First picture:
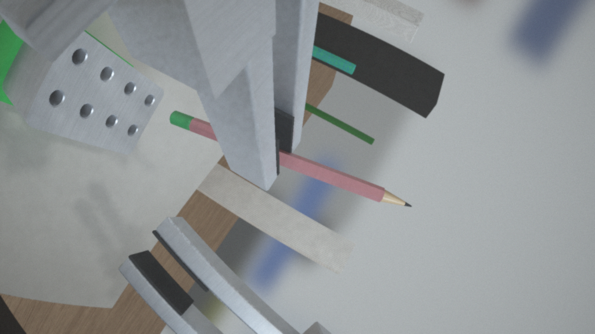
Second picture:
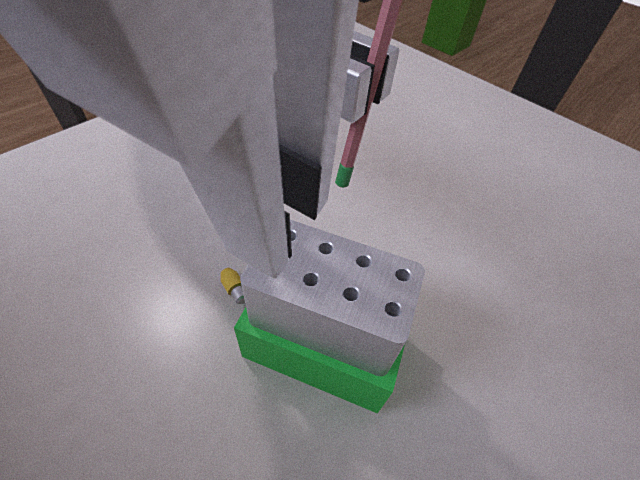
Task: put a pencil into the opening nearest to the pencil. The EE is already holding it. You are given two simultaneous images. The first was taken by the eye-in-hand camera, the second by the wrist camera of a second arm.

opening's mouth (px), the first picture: (107, 74)
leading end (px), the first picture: (172, 116)
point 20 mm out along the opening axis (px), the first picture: (124, 84)
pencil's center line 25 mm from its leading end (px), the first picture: (211, 131)
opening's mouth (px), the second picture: (325, 247)
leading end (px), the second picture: (341, 184)
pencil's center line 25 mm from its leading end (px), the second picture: (352, 143)
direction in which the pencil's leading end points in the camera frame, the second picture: [-0.18, 0.70, 0.69]
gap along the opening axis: 60.5 mm
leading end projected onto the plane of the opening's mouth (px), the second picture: (332, 251)
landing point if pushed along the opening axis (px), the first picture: (110, 78)

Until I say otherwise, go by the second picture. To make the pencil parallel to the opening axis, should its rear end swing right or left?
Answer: left

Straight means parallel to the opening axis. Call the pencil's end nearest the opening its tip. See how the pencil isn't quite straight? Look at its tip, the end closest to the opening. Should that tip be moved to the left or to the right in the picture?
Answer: Right

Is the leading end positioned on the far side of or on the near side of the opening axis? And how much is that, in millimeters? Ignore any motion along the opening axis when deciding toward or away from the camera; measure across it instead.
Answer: near side, 2.5 mm

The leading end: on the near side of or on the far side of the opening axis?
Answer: near side

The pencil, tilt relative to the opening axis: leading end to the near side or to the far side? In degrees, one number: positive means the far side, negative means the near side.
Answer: -7.6

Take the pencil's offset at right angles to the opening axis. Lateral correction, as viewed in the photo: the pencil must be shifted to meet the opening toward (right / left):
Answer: Left

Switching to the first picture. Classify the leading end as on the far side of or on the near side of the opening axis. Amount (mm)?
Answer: far side, 5.0 mm

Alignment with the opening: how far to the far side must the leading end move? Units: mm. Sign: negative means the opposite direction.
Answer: -5.0

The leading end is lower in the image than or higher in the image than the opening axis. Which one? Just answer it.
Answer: lower
